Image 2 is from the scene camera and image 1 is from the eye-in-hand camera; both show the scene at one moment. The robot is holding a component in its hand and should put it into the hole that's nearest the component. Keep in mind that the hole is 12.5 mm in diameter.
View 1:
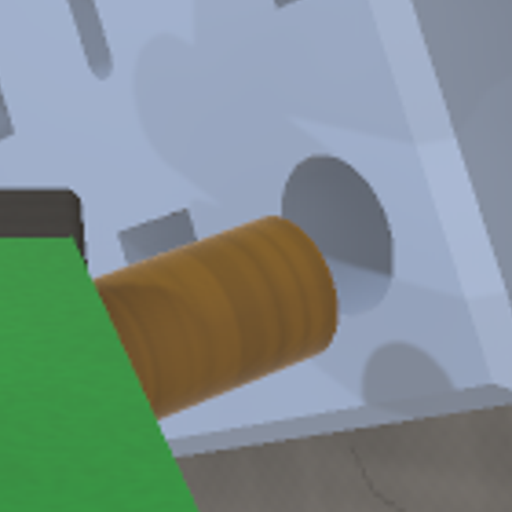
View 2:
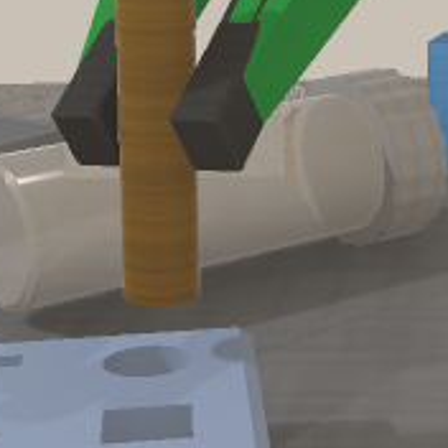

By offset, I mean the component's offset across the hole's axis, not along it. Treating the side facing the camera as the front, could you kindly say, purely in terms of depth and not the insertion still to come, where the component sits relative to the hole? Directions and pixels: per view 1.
In front of it
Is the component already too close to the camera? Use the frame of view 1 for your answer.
Yes
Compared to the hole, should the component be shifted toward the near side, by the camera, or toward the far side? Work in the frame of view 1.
Toward the far side, 3.5 mm.
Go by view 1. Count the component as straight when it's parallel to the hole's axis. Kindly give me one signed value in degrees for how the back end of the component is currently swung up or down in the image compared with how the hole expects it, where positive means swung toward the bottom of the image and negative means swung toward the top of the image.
+2°
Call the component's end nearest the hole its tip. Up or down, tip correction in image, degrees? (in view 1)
Down 2°
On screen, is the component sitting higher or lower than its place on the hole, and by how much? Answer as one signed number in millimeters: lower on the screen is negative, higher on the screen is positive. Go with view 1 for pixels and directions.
-2.4 mm
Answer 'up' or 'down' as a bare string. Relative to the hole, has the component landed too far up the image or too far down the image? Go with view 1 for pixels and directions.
down
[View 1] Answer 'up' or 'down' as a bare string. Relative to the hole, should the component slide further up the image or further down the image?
up
